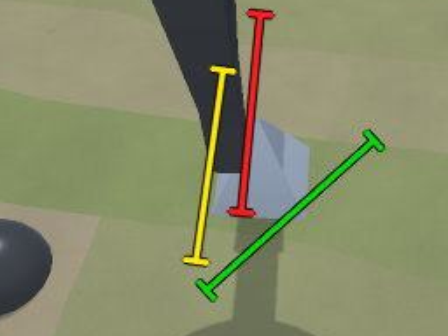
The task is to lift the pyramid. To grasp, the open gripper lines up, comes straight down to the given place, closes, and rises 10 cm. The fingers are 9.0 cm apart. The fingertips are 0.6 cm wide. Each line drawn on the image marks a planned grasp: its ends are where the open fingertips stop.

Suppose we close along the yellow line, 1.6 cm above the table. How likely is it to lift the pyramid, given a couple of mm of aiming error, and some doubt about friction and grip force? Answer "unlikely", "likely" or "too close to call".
unlikely
